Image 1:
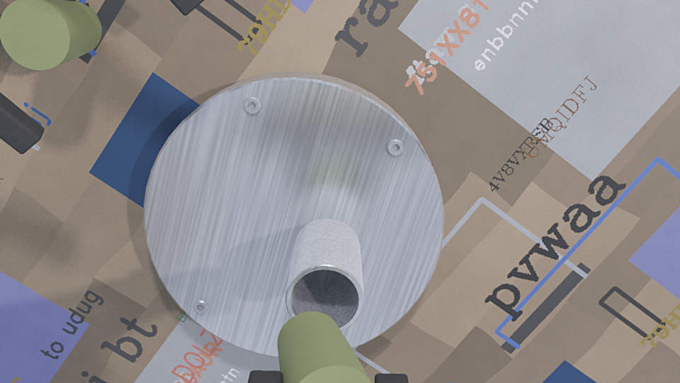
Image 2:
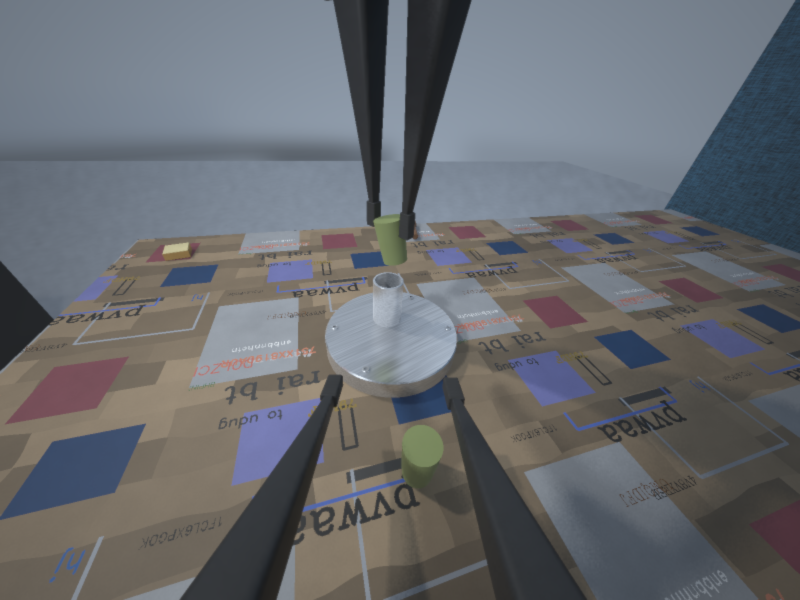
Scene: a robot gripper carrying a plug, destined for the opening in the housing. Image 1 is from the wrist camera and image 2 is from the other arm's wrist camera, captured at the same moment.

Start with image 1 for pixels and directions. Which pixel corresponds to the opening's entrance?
(324,300)
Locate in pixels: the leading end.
(309,340)
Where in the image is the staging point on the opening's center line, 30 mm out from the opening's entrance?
(322,353)
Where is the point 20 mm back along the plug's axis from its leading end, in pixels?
(322,377)
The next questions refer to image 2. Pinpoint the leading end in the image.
(395,260)
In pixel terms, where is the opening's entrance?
(388,280)
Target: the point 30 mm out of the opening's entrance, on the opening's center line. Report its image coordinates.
(389,247)
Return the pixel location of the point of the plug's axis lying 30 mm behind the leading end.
(389,222)
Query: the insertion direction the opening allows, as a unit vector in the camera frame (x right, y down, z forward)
[-0.05, 0.80, 0.60]
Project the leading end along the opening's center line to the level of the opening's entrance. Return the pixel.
(394,280)
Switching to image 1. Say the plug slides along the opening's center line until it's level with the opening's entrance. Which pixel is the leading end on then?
(311,308)
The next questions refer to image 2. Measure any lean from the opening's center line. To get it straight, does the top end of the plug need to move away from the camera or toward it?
Toward
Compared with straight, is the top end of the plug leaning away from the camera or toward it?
Away
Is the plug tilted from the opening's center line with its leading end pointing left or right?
Right
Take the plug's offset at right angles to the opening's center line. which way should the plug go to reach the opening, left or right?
left
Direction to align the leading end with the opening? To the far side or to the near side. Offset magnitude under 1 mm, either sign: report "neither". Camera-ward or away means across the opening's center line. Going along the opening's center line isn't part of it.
neither
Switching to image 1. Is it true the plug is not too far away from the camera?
No
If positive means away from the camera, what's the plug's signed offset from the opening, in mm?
+3.1 mm
